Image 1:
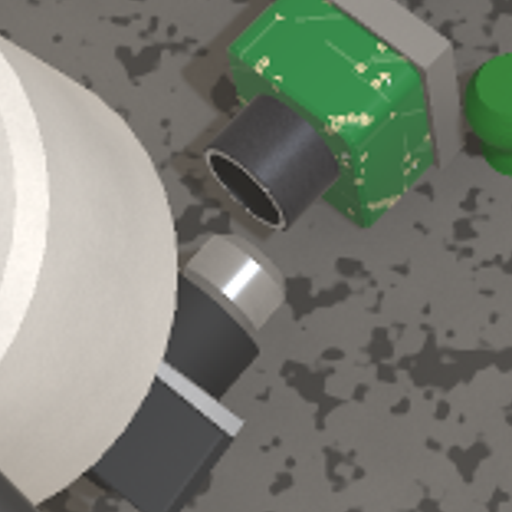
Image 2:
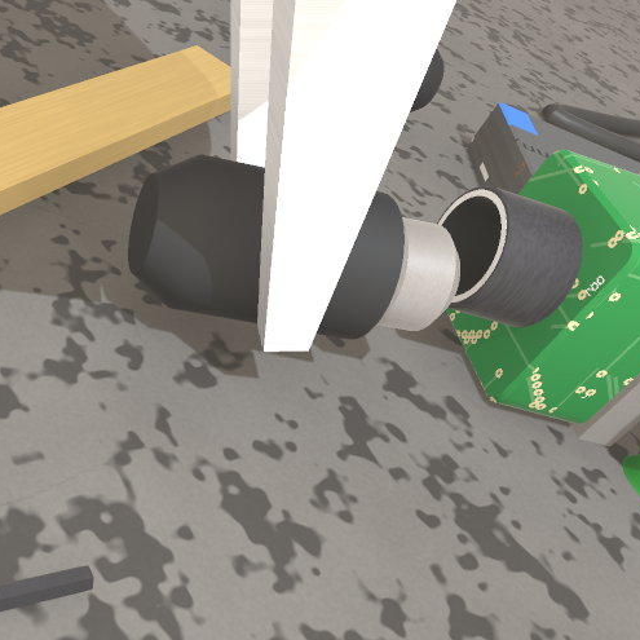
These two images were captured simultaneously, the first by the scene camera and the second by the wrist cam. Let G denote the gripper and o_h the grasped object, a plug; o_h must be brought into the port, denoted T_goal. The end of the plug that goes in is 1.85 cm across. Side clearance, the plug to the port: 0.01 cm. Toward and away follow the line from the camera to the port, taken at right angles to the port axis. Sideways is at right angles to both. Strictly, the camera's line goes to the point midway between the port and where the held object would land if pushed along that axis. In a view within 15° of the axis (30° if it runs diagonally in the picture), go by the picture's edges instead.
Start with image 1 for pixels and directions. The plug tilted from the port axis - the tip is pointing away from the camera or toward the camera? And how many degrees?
toward, 4°
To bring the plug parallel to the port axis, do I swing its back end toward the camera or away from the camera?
toward
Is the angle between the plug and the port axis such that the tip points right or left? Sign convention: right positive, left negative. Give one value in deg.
-3
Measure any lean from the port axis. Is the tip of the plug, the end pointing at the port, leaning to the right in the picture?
No
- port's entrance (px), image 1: (245, 189)
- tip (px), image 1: (257, 257)
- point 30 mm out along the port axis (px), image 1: (138, 296)
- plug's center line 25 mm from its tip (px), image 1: (172, 354)
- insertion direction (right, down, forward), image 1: [0.65, -0.68, 0.34]
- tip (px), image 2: (436, 280)
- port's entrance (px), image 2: (463, 246)
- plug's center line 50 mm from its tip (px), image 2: (157, 226)
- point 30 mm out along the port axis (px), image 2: (318, 201)
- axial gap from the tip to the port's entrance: 9 mm
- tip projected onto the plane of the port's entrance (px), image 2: (479, 293)
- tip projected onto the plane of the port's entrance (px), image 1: (288, 226)
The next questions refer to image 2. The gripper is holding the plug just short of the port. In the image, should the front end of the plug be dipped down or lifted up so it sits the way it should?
down
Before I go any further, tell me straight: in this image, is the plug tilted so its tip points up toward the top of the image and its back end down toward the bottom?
Yes
